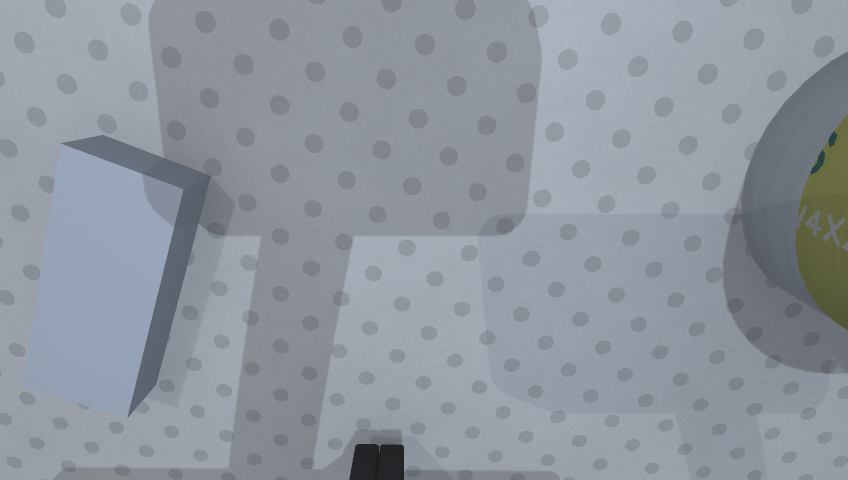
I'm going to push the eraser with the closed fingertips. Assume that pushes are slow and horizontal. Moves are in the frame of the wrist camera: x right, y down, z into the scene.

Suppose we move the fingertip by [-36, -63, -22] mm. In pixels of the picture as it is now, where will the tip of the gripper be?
[169, 173]

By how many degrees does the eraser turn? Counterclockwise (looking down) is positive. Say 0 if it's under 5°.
17
